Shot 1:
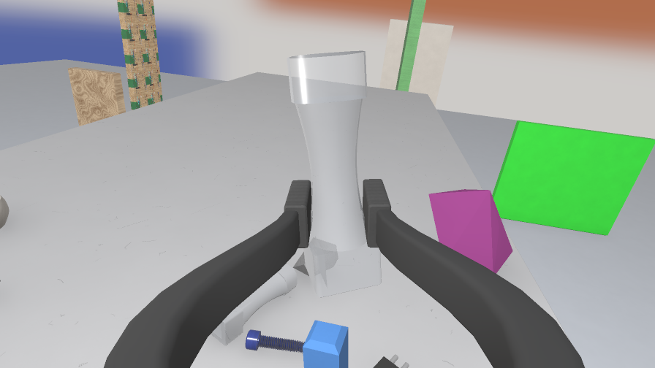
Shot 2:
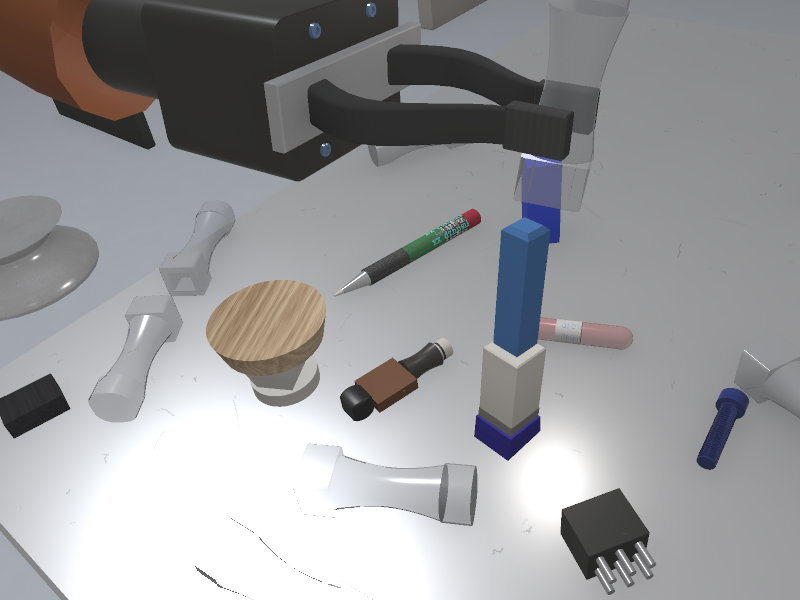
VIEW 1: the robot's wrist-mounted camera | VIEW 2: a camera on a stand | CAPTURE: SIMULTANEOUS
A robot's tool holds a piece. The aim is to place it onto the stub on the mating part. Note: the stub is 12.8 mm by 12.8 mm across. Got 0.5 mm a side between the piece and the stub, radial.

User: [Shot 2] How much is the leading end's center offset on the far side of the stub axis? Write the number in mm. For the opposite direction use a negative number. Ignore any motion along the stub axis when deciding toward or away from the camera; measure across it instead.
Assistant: -8
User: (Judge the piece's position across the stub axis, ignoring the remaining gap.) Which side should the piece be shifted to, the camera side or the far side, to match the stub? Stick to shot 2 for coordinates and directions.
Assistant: The far side, 8 mm.
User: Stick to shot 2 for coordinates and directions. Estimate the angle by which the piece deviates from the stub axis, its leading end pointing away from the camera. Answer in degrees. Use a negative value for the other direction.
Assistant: -1
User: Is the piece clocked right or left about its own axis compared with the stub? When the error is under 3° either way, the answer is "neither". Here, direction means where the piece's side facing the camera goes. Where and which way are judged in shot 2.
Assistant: Right
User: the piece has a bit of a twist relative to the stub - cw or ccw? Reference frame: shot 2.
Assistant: ccw
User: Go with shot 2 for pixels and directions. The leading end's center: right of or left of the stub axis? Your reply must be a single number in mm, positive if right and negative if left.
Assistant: 7
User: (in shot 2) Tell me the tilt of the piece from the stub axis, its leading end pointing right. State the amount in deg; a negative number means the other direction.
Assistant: -5
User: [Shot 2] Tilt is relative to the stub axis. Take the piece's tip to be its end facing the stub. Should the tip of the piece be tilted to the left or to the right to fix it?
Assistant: The tip should be tilted to the right.
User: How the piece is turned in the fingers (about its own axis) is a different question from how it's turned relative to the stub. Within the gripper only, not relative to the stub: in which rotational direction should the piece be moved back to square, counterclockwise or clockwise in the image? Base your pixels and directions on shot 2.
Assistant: Clockwise
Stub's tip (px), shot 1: [326, 332]
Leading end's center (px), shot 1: [341, 273]
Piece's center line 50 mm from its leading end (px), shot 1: [331, 133]
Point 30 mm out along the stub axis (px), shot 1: [323, 260]
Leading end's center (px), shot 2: [549, 193]
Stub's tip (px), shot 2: [526, 225]
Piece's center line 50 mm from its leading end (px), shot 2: [581, 42]
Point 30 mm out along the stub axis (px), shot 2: [533, 148]
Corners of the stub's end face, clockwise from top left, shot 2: [509, 225], [524, 217], [543, 225], [528, 233]
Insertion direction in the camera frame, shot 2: [0.01, 0.82, 0.58]
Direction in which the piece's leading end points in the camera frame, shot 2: [-0.09, 0.82, 0.57]
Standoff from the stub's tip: 18 mm
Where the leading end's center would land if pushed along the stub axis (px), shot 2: [544, 238]
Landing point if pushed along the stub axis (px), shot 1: [341, 313]
